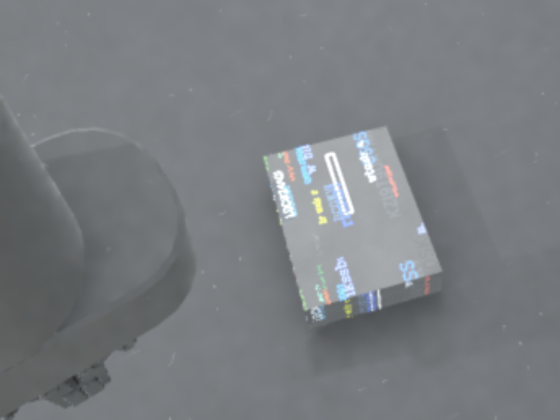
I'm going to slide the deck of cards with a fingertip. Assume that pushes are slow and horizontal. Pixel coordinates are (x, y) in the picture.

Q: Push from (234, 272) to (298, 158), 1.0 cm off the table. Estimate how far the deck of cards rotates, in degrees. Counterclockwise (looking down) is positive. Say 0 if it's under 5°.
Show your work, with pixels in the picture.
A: In the picture, it goes mostly up.
The center of mass is at (349, 221).
The push's line passes left of the center of mass.
Pushing up, left of the center of mass, turns it clockwise.
Answer: -27
